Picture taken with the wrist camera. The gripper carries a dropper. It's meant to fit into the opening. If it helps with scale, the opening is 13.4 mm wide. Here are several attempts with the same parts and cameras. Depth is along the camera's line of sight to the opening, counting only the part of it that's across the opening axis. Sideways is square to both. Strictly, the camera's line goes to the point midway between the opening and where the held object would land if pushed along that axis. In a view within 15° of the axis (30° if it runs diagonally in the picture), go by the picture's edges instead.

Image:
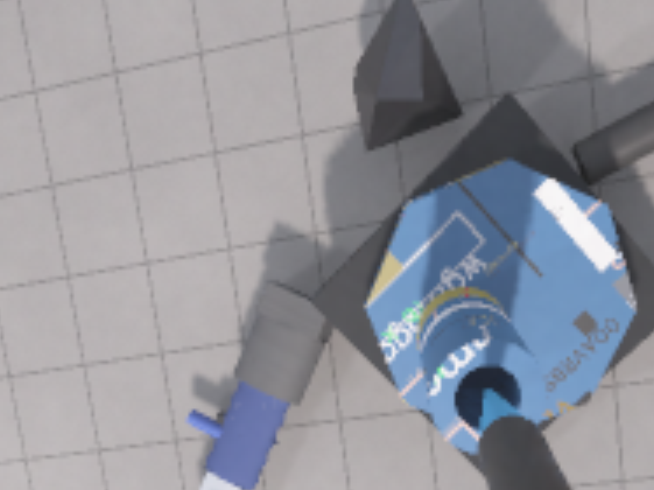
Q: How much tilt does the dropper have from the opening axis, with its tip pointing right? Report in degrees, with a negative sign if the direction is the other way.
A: 0
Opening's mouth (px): [487, 398]

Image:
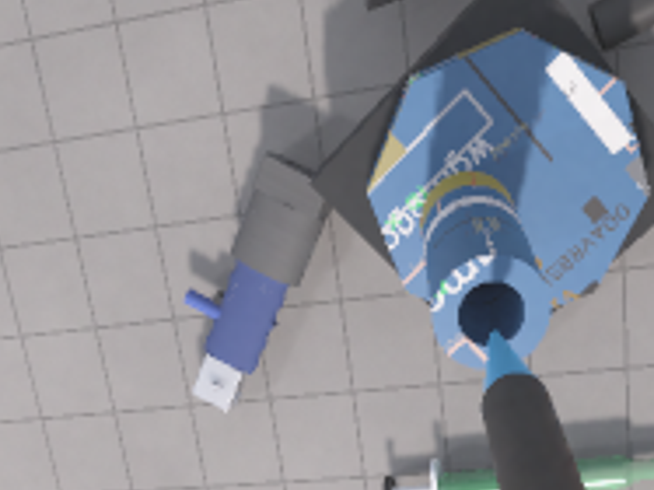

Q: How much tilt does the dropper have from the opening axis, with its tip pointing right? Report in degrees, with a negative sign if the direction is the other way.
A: -1
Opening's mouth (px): [491, 314]
